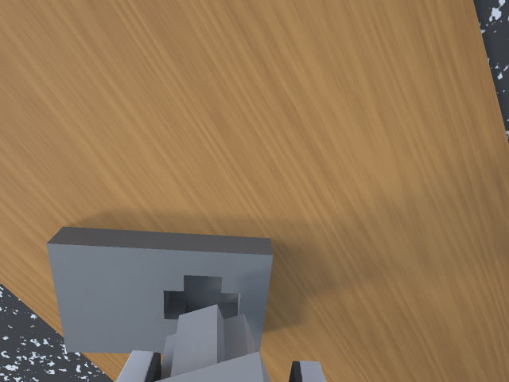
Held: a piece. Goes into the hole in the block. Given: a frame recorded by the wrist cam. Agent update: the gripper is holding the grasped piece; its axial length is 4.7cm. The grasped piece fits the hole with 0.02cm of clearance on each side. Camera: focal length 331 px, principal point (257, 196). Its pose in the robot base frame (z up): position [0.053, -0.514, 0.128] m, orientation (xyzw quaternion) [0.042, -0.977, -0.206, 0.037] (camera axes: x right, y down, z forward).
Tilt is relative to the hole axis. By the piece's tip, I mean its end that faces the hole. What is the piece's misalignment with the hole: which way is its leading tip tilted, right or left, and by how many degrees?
Left, 3 degrees
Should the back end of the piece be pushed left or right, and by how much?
Left, 3°
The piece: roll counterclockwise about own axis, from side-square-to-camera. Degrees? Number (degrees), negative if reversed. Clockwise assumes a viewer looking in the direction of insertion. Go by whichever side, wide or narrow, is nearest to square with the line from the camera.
19
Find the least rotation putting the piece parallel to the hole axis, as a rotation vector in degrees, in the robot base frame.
[0, 3, 0]
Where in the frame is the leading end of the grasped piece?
(211, 337)
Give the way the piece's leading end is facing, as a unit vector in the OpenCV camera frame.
[-0.11, -0.41, 0.91]
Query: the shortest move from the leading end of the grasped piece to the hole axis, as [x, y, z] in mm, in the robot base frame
[5.2, -4.7, 0.0]
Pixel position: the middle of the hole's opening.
(201, 306)
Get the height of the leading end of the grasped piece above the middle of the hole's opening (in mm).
12.2
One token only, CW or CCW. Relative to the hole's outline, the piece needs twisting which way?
CW
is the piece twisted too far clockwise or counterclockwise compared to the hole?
counterclockwise
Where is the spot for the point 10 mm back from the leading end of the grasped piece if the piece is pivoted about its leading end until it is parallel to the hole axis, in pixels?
(209, 357)
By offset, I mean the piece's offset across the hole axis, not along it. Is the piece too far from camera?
Yes
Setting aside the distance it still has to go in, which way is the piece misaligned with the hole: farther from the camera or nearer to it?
Farther
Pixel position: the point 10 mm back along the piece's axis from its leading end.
(211, 357)
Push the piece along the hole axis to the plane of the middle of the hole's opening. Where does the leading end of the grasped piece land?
(213, 315)
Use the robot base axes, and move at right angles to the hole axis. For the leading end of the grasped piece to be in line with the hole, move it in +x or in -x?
+x
